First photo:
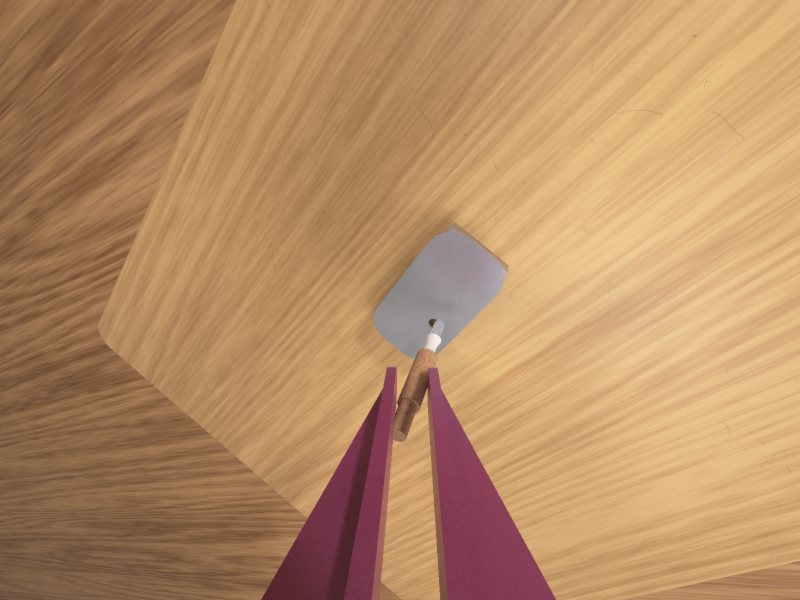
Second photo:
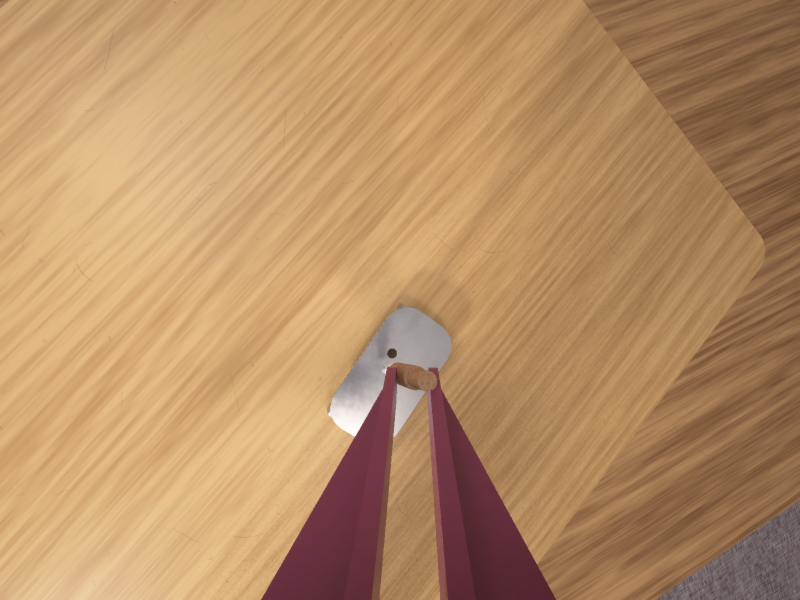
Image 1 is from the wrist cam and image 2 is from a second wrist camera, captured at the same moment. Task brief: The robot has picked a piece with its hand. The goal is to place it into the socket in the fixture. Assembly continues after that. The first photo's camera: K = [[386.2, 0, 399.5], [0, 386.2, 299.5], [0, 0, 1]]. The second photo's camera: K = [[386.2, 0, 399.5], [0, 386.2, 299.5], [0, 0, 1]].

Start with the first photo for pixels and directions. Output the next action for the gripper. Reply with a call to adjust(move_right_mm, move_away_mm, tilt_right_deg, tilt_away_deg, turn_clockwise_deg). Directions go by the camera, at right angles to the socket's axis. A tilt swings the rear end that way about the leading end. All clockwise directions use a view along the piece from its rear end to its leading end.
adjust(-2.9, 7.4, -2, -10, 0)
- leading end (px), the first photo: (439, 324)
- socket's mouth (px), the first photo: (433, 323)
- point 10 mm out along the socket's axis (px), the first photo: (429, 332)
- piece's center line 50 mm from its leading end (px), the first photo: (409, 403)
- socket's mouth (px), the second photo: (392, 353)
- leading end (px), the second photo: (386, 369)
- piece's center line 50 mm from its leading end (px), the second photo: (414, 377)
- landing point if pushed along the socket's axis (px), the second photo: (382, 365)
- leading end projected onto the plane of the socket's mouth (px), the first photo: (443, 314)
